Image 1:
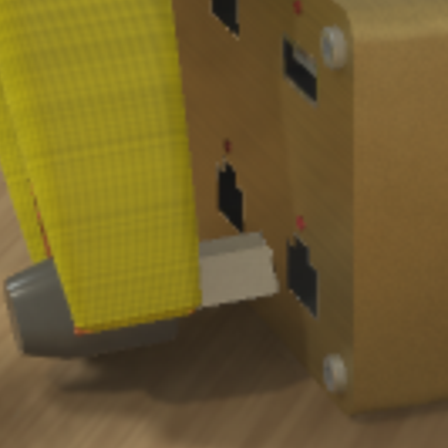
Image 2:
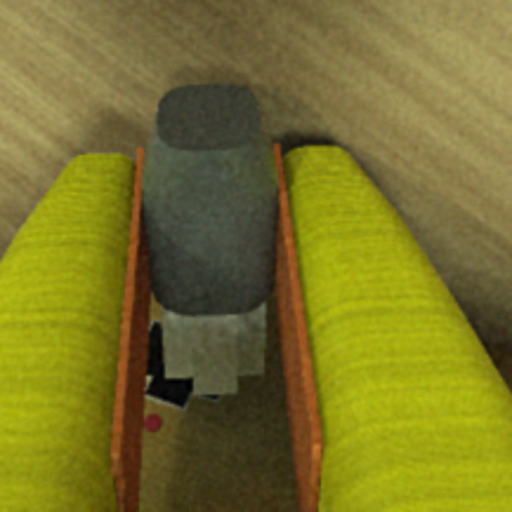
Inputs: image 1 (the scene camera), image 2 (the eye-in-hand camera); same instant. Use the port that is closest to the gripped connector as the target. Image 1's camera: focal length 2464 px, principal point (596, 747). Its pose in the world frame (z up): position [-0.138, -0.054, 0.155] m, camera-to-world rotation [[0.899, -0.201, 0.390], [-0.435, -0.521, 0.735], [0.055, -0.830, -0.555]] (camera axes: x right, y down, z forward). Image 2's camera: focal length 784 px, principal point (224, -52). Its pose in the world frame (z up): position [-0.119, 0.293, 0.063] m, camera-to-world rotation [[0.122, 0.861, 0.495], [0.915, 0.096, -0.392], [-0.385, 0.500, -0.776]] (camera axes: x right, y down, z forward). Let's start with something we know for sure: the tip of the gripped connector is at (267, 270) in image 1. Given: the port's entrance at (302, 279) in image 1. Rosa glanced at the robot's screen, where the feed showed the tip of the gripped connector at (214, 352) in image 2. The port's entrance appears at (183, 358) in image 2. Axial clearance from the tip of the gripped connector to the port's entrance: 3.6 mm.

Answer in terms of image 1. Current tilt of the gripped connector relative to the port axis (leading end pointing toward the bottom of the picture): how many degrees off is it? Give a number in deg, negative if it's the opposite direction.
-3
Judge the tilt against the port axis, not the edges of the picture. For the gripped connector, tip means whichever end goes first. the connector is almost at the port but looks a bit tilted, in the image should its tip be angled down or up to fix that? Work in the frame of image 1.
its tip should be angled down.
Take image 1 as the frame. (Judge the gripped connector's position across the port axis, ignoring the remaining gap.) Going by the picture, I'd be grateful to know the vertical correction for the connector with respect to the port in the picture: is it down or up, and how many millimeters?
Down, 1.9 mm
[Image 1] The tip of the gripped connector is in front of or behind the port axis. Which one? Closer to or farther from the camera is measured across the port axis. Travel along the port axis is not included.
Behind
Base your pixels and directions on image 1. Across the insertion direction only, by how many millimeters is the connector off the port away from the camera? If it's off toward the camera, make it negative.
+4.3 mm
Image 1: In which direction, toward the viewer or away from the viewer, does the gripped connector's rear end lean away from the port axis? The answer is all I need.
Away
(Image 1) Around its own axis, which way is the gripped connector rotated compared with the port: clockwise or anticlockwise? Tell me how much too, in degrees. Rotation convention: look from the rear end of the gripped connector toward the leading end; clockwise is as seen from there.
Anticlockwise, 25 deg
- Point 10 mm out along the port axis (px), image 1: (235, 288)
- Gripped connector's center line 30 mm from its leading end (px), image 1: (58, 309)
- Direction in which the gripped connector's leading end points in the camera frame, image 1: [0.93, -0.23, 0.28]
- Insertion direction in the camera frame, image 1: [0.90, -0.20, 0.39]
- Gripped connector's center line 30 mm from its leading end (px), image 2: (209, 163)
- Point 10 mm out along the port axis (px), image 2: (171, 308)
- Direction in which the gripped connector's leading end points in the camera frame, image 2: [0.01, 0.89, 0.45]
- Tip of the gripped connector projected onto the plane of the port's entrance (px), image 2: (218, 369)
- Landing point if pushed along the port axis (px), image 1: (290, 267)
